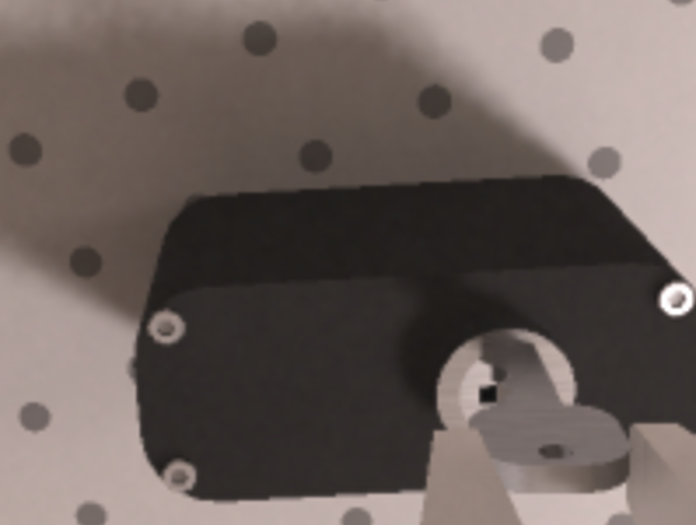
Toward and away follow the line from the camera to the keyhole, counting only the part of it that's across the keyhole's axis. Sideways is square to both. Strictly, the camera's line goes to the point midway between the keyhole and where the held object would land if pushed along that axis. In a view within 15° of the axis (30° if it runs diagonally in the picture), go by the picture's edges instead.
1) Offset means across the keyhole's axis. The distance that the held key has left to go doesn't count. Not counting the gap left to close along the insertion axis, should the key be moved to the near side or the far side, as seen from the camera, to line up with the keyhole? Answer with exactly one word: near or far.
far
